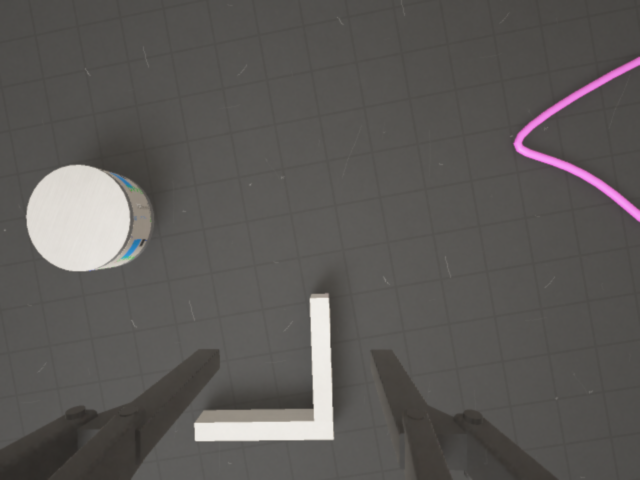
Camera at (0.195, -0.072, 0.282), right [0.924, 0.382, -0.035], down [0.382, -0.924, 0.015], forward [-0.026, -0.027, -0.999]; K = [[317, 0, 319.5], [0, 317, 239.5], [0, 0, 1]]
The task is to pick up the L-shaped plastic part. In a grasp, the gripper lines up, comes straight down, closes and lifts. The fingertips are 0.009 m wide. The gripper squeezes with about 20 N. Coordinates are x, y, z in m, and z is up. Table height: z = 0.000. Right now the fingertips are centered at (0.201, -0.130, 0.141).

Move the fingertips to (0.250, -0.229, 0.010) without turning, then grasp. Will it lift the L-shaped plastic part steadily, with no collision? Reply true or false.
false
